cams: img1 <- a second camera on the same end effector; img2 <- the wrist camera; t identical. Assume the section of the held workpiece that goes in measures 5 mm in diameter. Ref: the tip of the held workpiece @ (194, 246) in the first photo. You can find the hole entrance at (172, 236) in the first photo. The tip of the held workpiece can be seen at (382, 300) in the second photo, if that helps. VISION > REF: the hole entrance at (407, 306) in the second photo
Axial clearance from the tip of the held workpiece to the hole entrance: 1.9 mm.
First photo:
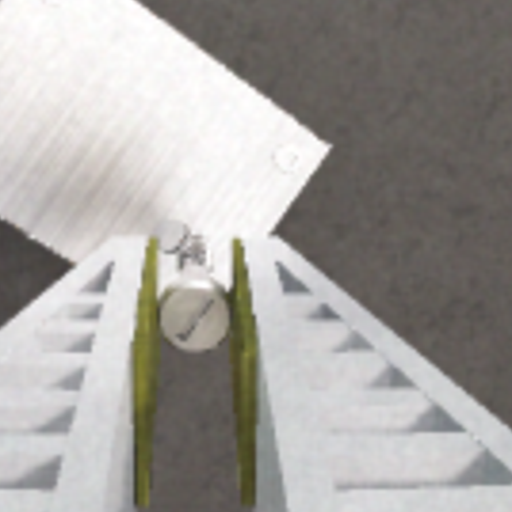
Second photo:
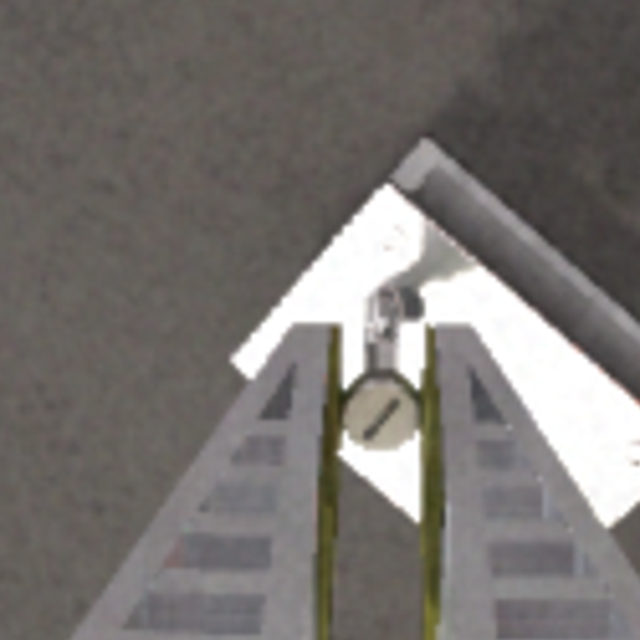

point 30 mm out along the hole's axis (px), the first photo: (234, 297)
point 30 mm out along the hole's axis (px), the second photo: (337, 407)
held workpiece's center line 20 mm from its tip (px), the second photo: (381, 369)
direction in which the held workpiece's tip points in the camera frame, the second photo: [0.05, -0.36, 0.93]
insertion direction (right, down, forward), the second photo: [0.33, -0.34, 0.88]
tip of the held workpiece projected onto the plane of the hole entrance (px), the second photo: (386, 295)
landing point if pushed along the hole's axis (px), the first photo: (191, 243)
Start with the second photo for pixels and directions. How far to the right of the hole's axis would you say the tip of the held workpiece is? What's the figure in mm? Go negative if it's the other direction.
-3.0
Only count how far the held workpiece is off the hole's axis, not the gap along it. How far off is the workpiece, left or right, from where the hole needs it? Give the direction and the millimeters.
3.0 mm left
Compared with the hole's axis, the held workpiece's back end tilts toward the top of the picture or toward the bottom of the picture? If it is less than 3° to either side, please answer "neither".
neither
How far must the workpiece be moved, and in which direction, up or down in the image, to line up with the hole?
1.2 mm down
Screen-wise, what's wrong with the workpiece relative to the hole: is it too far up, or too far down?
It's too far up on the screen.
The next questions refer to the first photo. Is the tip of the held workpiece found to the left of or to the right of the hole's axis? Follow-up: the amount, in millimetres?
3.0 mm right
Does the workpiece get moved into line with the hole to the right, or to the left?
left
